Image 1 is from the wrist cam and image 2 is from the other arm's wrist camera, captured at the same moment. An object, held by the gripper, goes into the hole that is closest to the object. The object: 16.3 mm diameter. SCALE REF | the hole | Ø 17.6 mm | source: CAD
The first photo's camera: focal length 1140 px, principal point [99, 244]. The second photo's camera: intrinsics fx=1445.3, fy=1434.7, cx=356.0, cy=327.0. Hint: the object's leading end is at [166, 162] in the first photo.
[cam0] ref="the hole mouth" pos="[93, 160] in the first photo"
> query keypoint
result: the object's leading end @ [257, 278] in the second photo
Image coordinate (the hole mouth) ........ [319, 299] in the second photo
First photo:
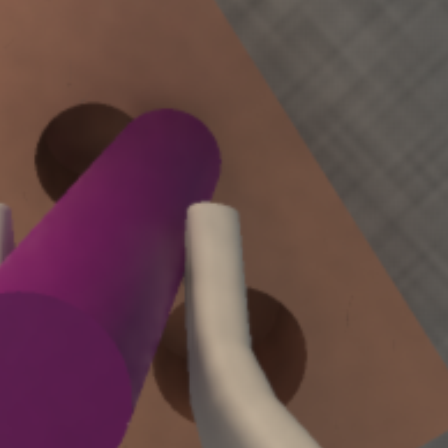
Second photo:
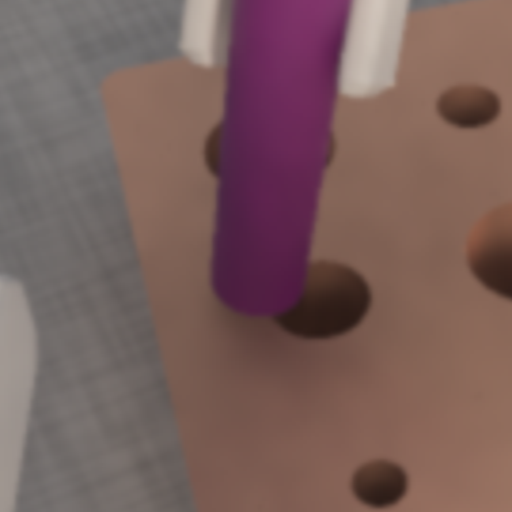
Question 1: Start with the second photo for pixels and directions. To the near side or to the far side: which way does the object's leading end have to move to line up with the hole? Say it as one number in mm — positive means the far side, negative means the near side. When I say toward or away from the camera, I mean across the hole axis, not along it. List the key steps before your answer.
Tip at [257, 278], hole at [319, 299]
Gap along the axis ≈ 1.6 mm
Pushed straight in, it lands at [258, 284]
Its miss has a component of 21.3 px to the far side
Scale that way ≈ 4.42 px/mm
Offset = 21.3 / 4.42 = 4.8 mm
Answer: -4.8
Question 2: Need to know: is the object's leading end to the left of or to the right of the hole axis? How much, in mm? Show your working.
Tip at [257, 278], hole at [319, 299]
Gap along the axis ≈ 1.6 mm
Pushed straight in, it lands at [258, 284]
Its miss has a component of 58.6 px left
Scale that way ≈ 5.87 px/mm
Offset = 58.6 / 5.87 = 10.0 mm
Answer: left, 10.0 mm
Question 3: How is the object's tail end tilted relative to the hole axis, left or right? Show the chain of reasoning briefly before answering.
Tip at [257, 278]
50 mm back along its center line: [284, 67]
If it were straight, that would be at [226, 51]
The difference has a component of 56.0 px right
At about 7.0 px/mm, that's 56.0 / 7.0 = 8.0 mm
Its tail end leans asin(8.0 / 50) = 9° that way, so its tip points left
Answer: right
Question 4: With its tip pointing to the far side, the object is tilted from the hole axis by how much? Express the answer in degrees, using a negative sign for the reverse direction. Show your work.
Tip at [257, 278]
50 mm back along its center line: [284, 67]
If it were straight, that would be at [226, 51]
The difference has a component of 17.4 px to the near side
At about 4.55 px/mm, that's 17.4 / 4.55 = 3.8 mm
Its tail end leans asin(3.8 / 50) = 4° that way, so its tip points to the far side
Answer: 4
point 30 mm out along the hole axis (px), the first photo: [91, 208]
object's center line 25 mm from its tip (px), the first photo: [143, 201]
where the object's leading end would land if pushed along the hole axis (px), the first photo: [166, 160]
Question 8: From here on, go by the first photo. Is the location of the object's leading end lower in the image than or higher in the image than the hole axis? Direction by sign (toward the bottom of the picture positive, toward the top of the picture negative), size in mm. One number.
0.0
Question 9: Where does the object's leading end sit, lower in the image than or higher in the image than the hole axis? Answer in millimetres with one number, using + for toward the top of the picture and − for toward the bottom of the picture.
0.0
